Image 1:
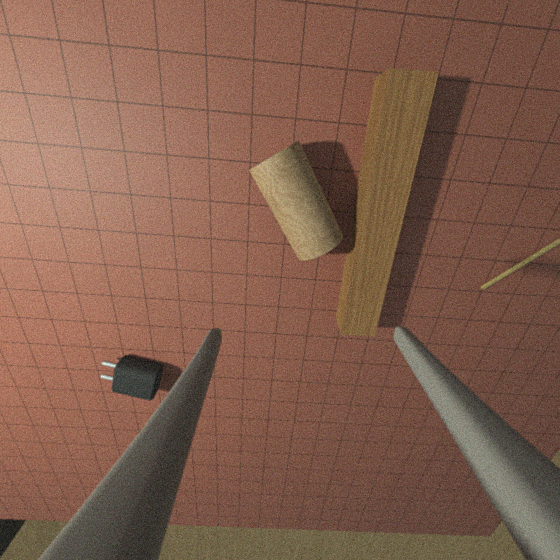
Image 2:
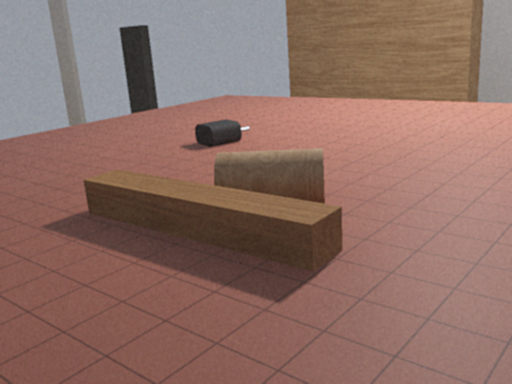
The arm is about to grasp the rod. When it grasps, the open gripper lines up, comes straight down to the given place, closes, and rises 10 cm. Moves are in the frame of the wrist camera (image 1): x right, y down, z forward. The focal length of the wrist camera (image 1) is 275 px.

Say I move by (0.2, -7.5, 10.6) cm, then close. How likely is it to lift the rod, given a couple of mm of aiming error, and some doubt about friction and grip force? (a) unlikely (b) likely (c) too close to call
c

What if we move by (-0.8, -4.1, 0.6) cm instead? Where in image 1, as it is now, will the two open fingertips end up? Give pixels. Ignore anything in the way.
(205, 223) and (368, 222)

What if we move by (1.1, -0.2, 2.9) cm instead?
(259, 318) and (392, 317)
